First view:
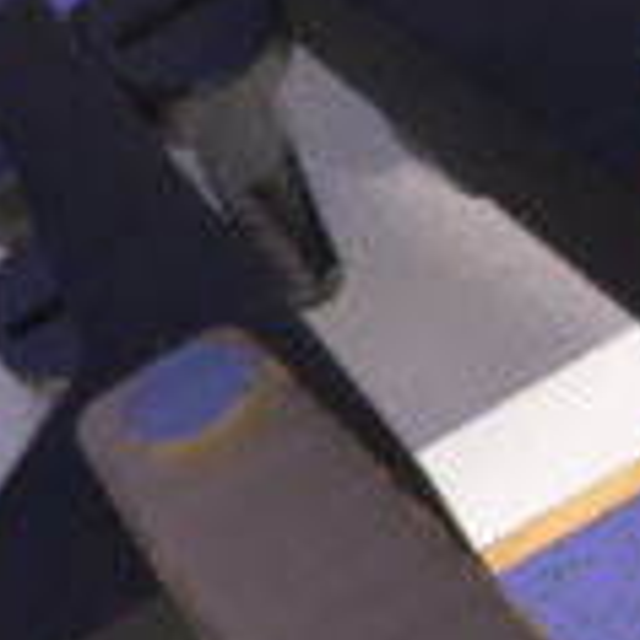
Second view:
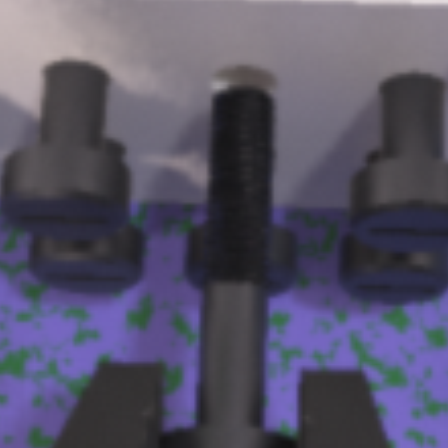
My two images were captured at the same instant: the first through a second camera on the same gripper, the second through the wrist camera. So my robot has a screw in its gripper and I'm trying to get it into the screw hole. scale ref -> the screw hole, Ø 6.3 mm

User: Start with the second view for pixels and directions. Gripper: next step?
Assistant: It's lined up and straight, so guide it straight in.
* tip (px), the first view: [295, 259]
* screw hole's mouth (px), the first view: [299, 269]
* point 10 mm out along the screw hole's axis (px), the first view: [270, 210]
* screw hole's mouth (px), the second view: [245, 82]
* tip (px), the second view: [243, 99]
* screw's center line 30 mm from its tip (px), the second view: [229, 425]
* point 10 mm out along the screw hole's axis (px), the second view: [240, 184]
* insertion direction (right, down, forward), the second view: [0.03, -0.94, 0.33]
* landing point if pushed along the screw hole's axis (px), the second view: [244, 82]
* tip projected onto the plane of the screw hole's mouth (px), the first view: [299, 268]
